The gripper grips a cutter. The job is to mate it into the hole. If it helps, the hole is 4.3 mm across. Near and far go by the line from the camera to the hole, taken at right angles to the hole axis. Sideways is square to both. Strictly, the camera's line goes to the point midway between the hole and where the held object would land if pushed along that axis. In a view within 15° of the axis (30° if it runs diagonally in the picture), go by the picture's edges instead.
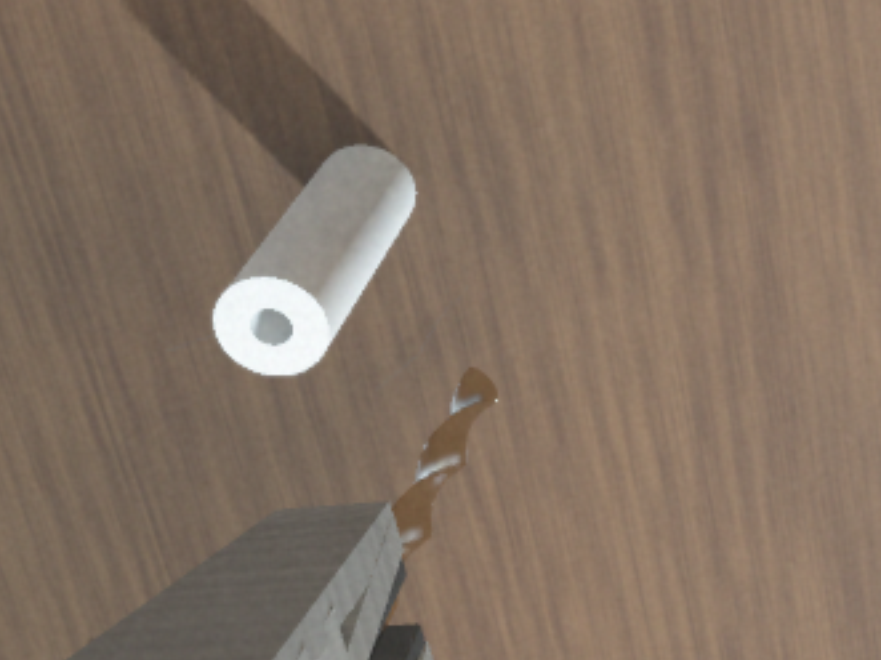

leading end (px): (482, 383)
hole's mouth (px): (271, 327)
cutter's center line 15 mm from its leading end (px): (432, 479)
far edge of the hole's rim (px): (262, 342)
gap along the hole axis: 11.3 mm
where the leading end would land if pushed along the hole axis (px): (511, 317)
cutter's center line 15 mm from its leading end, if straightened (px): (437, 485)

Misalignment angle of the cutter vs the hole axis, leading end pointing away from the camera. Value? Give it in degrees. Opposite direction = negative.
1

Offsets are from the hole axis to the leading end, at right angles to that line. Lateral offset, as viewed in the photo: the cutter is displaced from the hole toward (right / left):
Right

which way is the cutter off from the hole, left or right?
right

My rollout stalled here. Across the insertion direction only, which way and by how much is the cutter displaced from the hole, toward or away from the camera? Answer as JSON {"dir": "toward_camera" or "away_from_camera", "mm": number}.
{"dir": "toward_camera", "mm": 13.5}

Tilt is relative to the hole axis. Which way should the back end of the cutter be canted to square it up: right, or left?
It should be canted right.

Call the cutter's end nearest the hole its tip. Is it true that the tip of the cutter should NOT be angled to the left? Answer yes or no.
no
